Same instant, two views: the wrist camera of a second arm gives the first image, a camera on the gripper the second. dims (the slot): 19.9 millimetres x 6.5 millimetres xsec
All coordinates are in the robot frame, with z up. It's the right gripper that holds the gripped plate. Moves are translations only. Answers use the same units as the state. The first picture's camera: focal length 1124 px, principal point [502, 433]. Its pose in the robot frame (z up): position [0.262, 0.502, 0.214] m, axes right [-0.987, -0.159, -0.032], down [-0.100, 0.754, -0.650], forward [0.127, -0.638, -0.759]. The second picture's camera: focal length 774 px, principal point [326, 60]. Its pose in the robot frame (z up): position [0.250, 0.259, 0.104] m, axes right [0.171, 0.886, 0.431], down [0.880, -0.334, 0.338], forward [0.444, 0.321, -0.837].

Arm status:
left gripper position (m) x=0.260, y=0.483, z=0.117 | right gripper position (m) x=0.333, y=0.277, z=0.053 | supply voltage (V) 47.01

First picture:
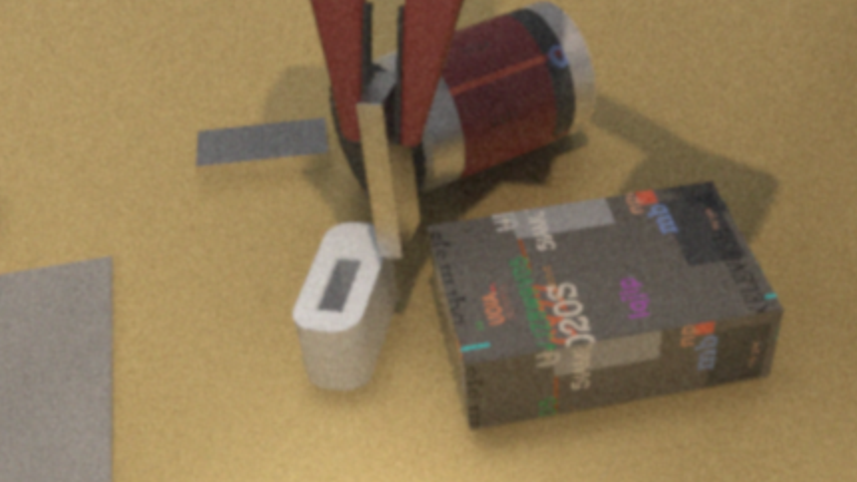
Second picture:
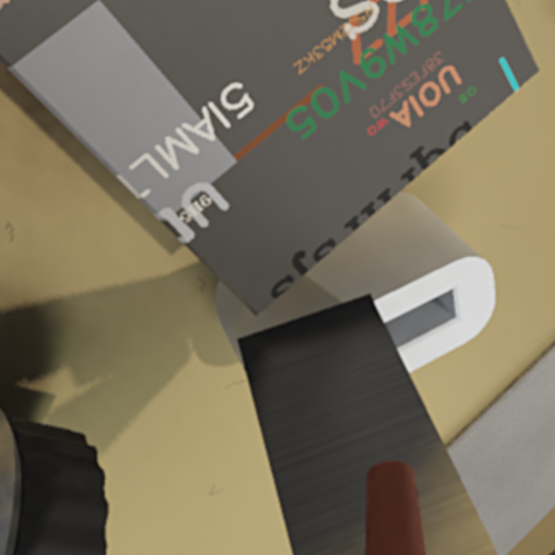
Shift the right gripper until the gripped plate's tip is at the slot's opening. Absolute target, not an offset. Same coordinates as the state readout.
x=0.346, y=0.293, z=0.050
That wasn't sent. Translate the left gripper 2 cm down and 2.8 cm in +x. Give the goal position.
x=0.288, y=0.483, z=0.097
